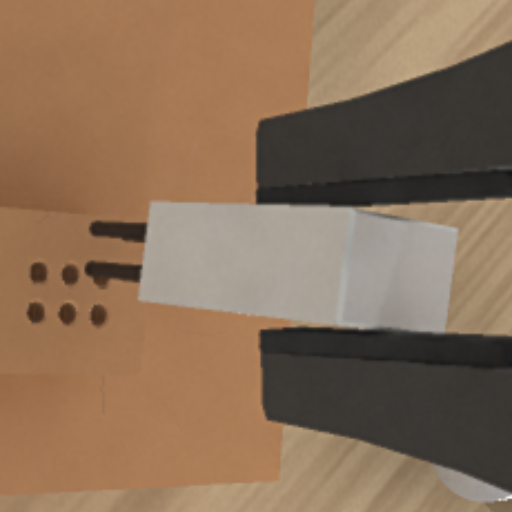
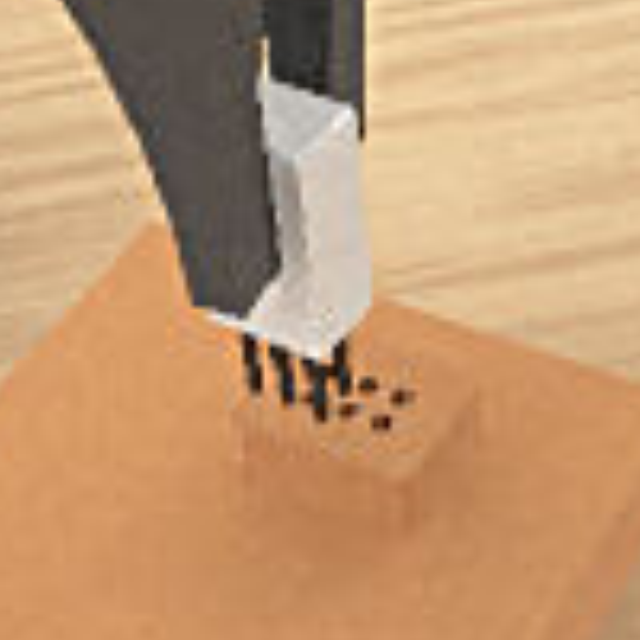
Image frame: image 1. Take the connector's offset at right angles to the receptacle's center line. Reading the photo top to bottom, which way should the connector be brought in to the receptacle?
Toward the bottom
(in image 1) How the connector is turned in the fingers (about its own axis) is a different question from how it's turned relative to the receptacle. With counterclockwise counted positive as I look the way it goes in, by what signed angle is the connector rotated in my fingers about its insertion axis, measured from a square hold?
-8°
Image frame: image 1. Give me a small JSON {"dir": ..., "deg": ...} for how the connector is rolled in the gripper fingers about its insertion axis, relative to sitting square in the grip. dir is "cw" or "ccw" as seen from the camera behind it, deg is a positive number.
{"dir": "cw", "deg": 8}
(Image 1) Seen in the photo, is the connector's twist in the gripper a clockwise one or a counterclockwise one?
It's a clockwise twist.
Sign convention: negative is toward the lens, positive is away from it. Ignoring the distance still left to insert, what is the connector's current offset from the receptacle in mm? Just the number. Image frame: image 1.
3.1
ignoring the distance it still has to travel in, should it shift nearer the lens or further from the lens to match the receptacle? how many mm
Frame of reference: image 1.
nearer the lens, 3.1 mm
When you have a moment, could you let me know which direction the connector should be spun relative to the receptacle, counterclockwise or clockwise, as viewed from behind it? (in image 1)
Counterclockwise
